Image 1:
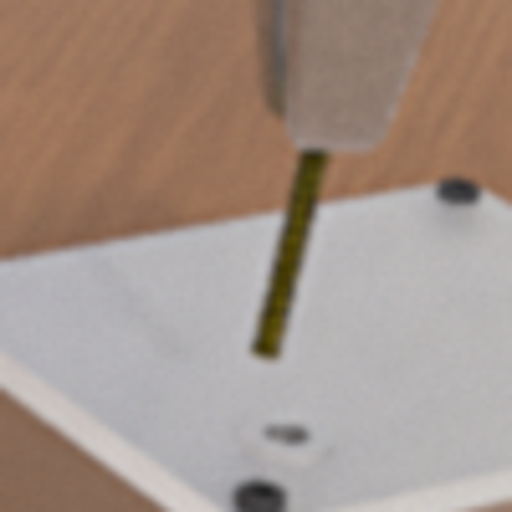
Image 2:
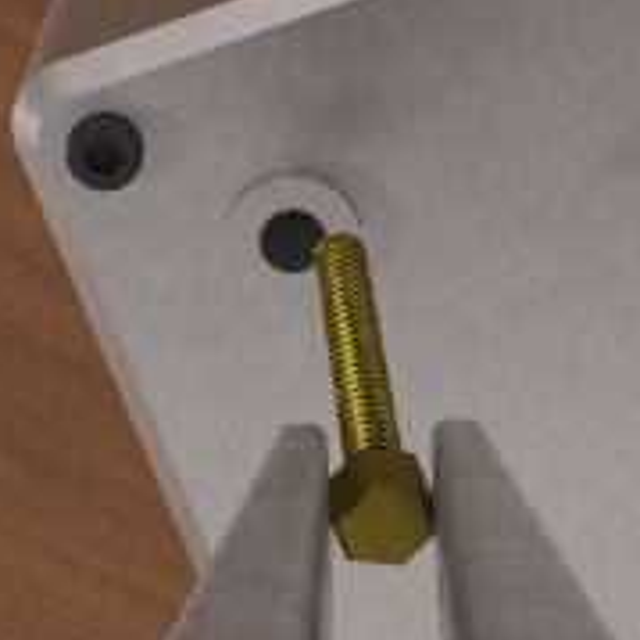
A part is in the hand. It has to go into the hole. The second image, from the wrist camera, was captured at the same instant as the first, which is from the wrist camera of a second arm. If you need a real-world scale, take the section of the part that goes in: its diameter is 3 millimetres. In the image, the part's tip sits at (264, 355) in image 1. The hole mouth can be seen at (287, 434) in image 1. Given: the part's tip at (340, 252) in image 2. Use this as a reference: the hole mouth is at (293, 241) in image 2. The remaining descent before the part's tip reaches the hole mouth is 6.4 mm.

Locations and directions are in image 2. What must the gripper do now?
Swing the part's back end 4° left and 10° closer to the camera, pivoting on its leading end. Shift the part 3 mm left and 2 mm farther from the camera. Then slide it straight in.
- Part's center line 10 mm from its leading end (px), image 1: (291, 249)
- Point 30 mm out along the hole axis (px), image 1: (321, 115)
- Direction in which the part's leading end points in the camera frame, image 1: [-0.24, 0.94, 0.25]
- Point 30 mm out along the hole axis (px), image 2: (291, 492)
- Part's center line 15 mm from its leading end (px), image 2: (366, 413)
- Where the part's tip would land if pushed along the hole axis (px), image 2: (338, 210)
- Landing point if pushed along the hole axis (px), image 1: (257, 421)
